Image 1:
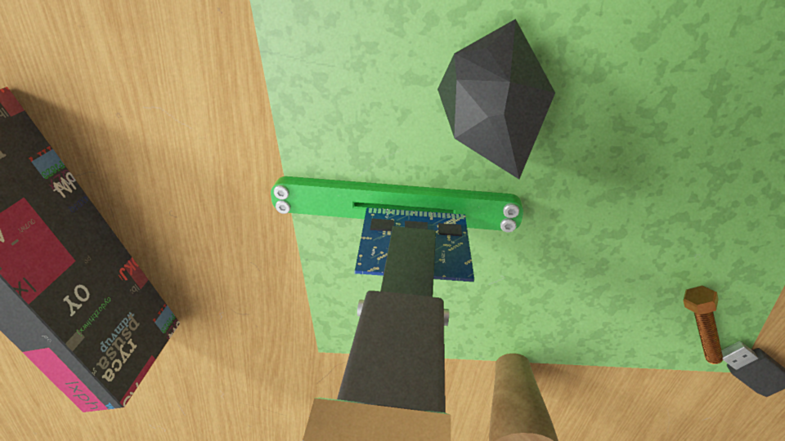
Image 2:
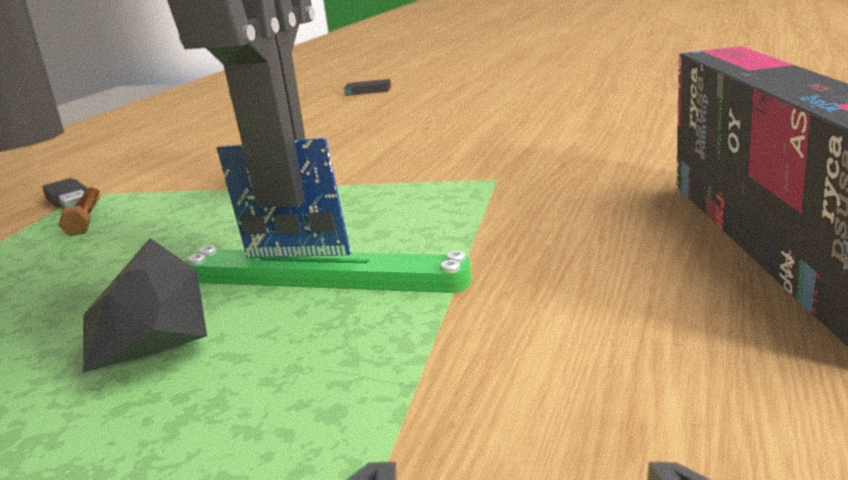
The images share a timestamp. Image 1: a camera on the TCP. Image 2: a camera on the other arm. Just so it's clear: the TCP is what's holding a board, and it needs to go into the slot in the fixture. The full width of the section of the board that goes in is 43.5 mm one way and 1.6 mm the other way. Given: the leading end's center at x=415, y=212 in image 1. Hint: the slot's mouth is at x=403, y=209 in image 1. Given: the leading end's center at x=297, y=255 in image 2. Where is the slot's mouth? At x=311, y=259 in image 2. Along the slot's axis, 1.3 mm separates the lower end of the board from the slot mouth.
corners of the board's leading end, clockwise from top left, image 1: x=366, y=207, x=464, y=214, x=464, y=217, x=366, y=210
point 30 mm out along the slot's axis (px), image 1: x=396, y=249
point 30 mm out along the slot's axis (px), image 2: x=296, y=182
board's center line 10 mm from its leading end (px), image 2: x=291, y=231
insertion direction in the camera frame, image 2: [0.11, 0.92, 0.39]
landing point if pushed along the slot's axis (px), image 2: x=298, y=259
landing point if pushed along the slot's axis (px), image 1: x=415, y=210
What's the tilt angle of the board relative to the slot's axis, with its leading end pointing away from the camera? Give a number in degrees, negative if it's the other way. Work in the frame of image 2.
-1
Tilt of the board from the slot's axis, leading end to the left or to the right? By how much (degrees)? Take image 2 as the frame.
3° right
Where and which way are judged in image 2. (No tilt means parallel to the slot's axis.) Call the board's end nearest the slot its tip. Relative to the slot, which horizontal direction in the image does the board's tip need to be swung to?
Left
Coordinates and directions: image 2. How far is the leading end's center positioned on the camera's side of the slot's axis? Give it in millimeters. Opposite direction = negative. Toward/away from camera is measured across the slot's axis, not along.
-3.0
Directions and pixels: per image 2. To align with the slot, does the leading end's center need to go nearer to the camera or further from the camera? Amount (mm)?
3.0 mm nearer
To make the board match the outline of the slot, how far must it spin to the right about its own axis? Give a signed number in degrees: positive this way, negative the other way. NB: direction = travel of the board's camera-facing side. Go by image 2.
1
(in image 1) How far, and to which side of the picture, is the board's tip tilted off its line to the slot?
3° to the left
